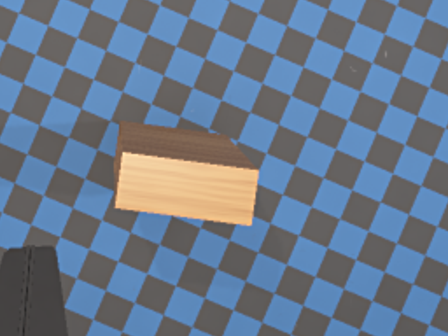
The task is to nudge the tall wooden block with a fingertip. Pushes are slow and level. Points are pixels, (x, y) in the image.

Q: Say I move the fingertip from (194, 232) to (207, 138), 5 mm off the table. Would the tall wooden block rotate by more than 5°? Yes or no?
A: Yes
